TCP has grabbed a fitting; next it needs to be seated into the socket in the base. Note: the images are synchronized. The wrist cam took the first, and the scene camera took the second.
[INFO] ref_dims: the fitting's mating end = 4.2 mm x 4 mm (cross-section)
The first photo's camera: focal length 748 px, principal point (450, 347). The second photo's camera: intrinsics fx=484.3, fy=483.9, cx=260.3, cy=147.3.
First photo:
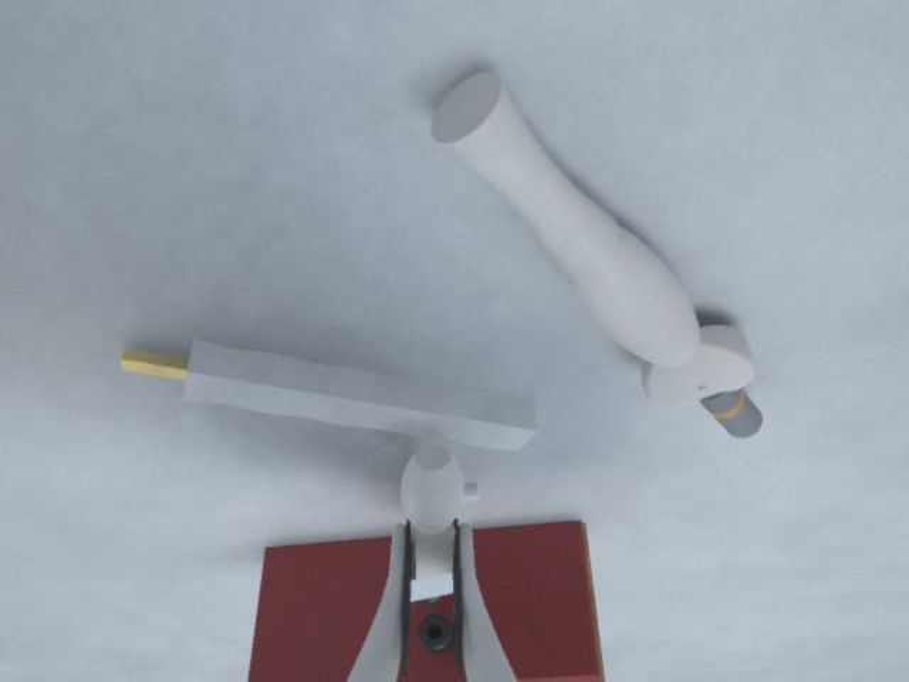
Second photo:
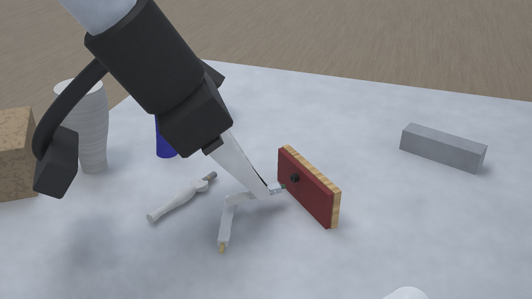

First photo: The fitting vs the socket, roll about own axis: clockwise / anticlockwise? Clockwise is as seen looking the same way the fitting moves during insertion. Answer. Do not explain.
anticlockwise
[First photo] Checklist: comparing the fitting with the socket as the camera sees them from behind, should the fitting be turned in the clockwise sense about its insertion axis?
Yes
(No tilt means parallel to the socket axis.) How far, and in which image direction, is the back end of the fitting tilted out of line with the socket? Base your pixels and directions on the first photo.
12° to the right
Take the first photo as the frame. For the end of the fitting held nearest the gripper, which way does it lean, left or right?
right
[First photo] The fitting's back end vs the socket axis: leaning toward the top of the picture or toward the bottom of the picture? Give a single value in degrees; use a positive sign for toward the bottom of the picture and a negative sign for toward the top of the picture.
-7
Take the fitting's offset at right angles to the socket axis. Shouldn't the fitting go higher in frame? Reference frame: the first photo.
No
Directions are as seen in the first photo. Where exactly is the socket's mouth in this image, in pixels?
(434, 630)
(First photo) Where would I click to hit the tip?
(431, 594)
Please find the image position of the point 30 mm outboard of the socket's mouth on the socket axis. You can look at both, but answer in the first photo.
(405, 596)
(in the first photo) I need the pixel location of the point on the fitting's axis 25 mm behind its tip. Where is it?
(432, 547)
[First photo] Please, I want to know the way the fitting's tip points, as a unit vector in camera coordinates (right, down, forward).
[-0.02, 0.67, 0.74]
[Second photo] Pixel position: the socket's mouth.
(291, 178)
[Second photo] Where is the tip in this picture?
(285, 186)
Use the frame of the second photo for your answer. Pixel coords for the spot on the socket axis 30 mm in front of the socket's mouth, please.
(265, 187)
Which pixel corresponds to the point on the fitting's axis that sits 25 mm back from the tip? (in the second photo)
(260, 192)
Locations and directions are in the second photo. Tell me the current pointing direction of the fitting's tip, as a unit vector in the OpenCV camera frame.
[0.96, -0.24, 0.17]
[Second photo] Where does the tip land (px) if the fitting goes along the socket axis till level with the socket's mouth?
(291, 184)
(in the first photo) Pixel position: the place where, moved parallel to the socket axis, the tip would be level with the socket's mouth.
(437, 602)
